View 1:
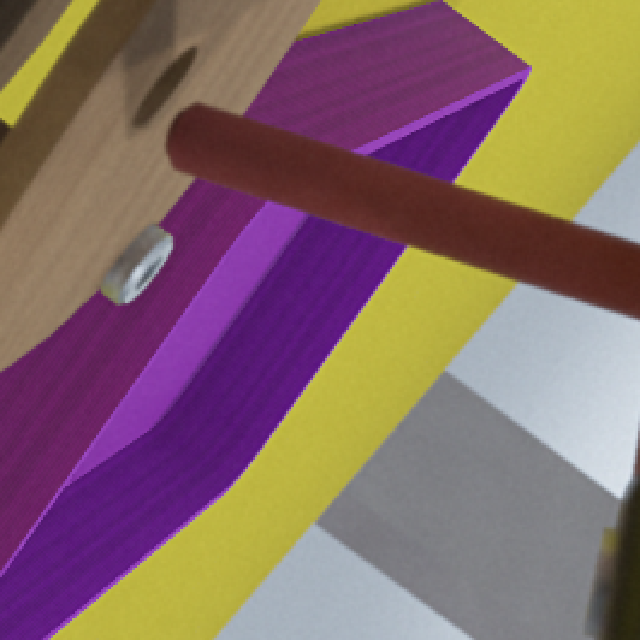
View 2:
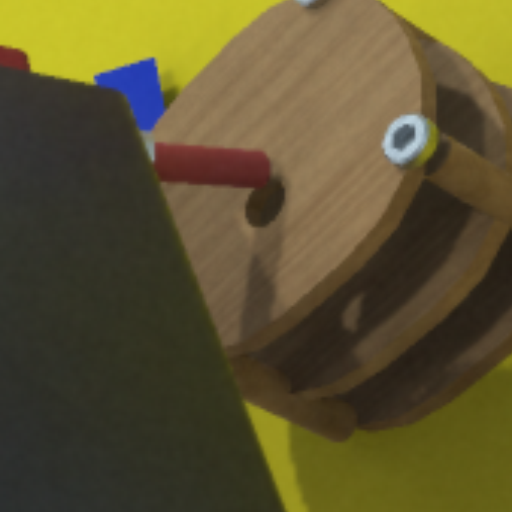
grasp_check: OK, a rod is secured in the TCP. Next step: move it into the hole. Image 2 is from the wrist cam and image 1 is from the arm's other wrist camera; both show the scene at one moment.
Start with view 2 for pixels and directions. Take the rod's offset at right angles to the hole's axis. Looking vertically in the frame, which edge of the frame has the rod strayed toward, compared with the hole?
The top edge
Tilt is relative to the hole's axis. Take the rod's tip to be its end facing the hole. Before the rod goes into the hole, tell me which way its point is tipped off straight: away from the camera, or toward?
Toward
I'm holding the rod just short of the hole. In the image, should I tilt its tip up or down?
Down
